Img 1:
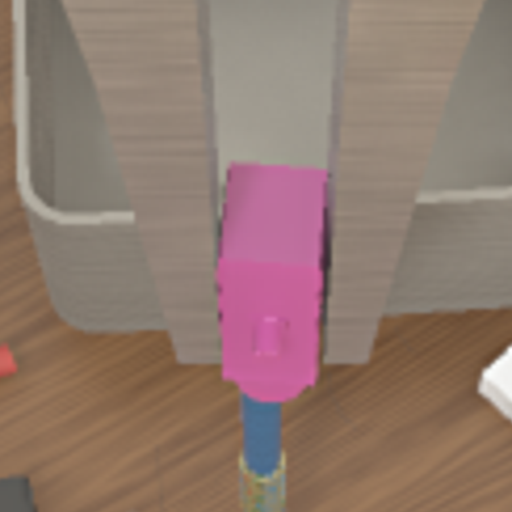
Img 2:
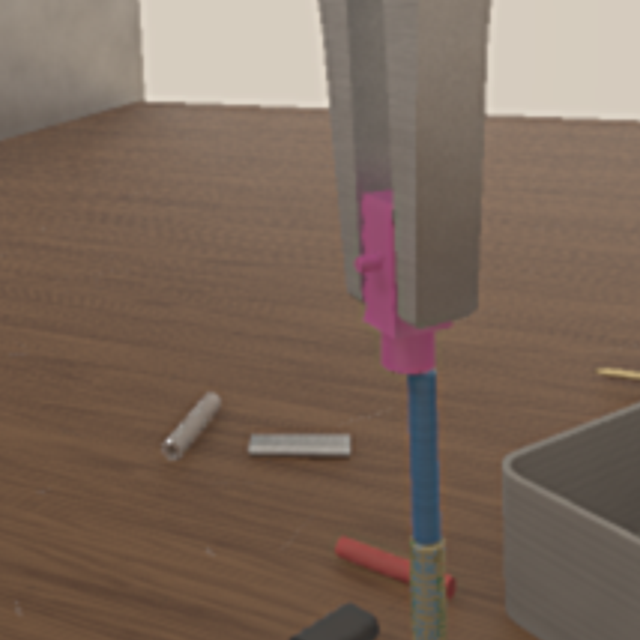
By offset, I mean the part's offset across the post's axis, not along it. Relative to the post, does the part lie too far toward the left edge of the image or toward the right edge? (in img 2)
It lies too far toward the left edge.
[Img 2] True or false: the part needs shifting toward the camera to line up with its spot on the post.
False
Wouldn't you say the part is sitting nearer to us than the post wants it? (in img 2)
Yes
